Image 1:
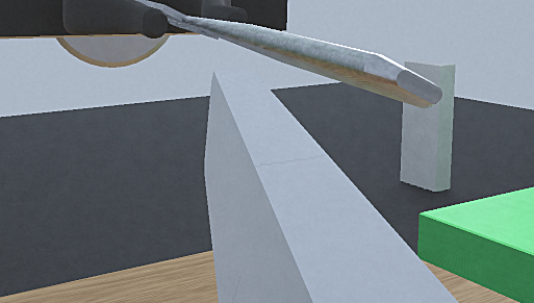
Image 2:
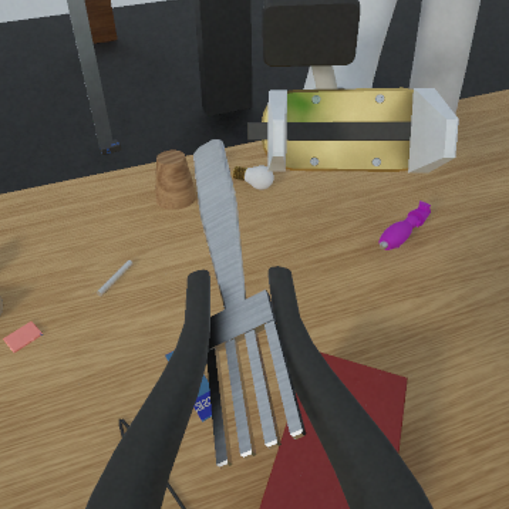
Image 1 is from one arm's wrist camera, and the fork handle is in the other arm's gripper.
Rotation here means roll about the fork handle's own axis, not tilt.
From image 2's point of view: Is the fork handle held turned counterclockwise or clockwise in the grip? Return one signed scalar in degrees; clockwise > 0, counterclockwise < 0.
-26.7
